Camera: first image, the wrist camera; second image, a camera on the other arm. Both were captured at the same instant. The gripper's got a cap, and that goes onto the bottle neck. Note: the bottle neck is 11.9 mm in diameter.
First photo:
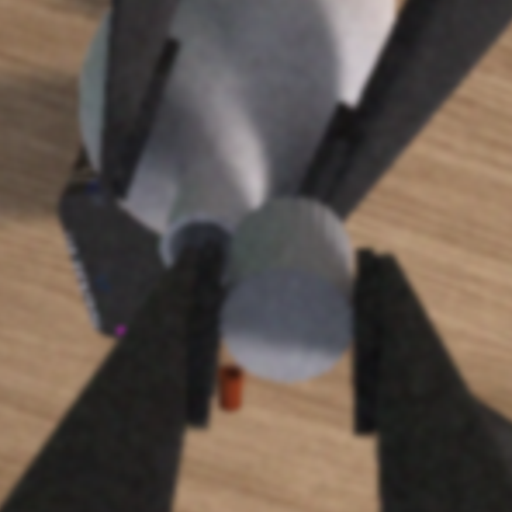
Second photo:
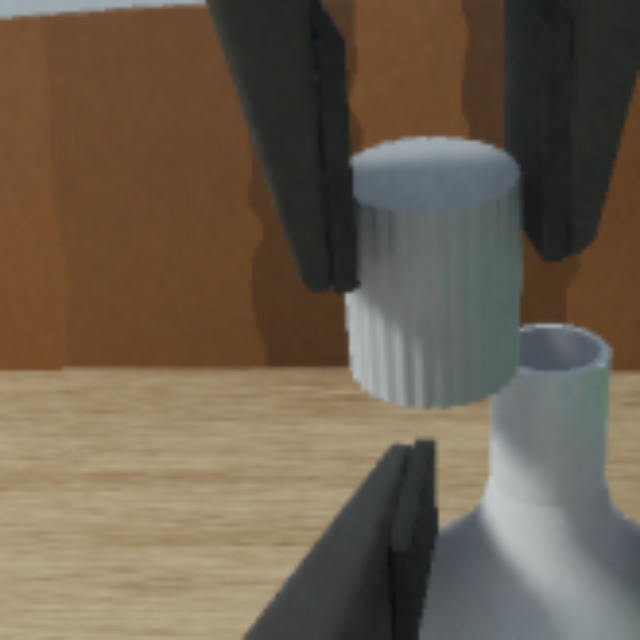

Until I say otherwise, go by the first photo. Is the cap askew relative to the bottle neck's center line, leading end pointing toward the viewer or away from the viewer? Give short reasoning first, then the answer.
If it were straight, the cap would be seen about 34° from end-on
It's seen about 27° from end-on
Its tail end leans 34 - 27 = 7° toward the viewer, so its leading end points away from the viewer
So: Away
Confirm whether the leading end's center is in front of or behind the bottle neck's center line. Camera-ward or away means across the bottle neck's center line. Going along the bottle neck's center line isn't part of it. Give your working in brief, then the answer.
The first photo: leading end at [291, 251], bottle neck at [203, 251]
The second photo: leading end at [435, 360], bottle neck at [550, 348]
Let g be the gap along the axis, d the offset away from the first photo's camera, and s the offset to the right in the first photo
s ≈ 11.6 mm
In the first photo it looks -2.7 mm out along the axis: 0.57 g + 0.82 d - 0.05 s = -2.7
In the second photo it looks -1.4 mm out along the axis: 0.9 g + 0.43 d - 0.08 s = -1.4
Solving: g = 1.1 mm, d = -3.3 mm
So: In front
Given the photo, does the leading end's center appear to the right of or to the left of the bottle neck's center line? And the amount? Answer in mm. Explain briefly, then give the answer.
Leading end at [291, 251], bottle neck at [203, 251]
Gap along the axis ≈ 1.0 mm
Pushed straight on, it lands at [291, 246]
Its miss has a component of 85.9 px to the right
Scale that way ≈ 7.41 px/mm
Offset = 85.9 / 7.41 = 11.6 mm
So: Right, 11.6 mm
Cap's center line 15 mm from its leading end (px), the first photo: [287, 307]
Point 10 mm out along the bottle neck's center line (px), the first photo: [193, 294]
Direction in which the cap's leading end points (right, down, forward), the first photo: [0.04, -0.50, 0.86]
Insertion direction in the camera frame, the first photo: [0.08, -0.59, 0.80]
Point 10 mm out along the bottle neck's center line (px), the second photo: [552, 253]
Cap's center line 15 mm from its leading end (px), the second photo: [430, 218]
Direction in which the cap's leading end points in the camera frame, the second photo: [0.00, 0.78, 0.63]
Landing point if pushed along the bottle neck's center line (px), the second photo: [435, 370]
